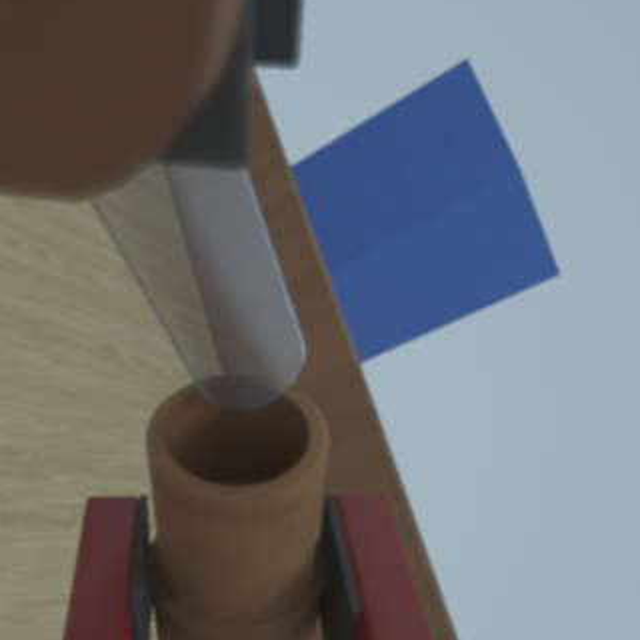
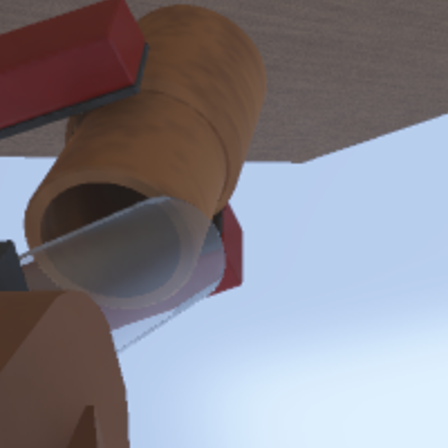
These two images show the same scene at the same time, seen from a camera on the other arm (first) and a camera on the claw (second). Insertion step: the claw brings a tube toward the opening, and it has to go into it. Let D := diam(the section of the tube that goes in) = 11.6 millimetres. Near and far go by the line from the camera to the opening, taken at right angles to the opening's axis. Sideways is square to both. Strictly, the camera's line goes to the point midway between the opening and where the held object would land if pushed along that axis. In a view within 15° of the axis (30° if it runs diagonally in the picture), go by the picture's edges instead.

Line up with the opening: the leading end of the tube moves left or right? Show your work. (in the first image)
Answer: Tip at (250, 365), opening at (236, 430)
Gap along the axis ≈ 2.2 mm
Pushed straight in, it lands at (250, 381)
Its miss has a component of 12.6 px right
Scale that way ≈ 10.03 px/mm
Offset = 12.6 / 10.03 = 1.3 mm
So: Left

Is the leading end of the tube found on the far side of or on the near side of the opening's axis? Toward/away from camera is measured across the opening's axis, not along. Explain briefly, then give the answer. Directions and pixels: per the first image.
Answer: The first image: tip at (250, 365), opening at (236, 430)
The second image: tip at (178, 247), opening at (111, 242)
Let g be the gap along the axis, d the offset away from the first image's camera, and s the offset to the right in the first image
s ≈ 1.3 mm
In the first image it looks 6.7 mm out along the axis: 0.71 g + 0.7 d - 0.01 s = 6.7
In the second image it looks -2.3 mm out along the axis: 0.55 g - 0.59 d + 0.6 s = -2.3
Solving: g = 2.2 mm, d = 7.3 mm
So: Far side

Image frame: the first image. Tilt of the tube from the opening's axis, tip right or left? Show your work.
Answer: Tip at (250, 365)
20 mm back along its center line: (185, 221)
If it were straight, that would be at (255, 177)
The difference has a component of 68.2 px left
At about 12.36 px/mm, that's 68.2 / 12.36 = 5.5 mm
Its tail end leans asin(5.5 / 20) = 16° that way, so its tip points right
So: Right

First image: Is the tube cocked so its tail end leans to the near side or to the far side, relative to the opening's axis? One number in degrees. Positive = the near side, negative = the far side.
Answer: 14
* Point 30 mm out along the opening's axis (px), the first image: (239, 116)
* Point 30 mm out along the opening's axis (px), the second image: (23, 419)
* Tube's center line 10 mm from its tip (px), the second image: (124, 276)
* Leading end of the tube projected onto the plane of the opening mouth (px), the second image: (182, 237)

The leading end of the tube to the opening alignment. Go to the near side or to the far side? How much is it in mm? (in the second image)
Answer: Far side, 3.9 mm

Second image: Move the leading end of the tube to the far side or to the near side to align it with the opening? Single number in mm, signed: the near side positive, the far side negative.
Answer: -3.9

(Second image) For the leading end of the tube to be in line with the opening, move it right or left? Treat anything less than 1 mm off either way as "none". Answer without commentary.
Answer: Left
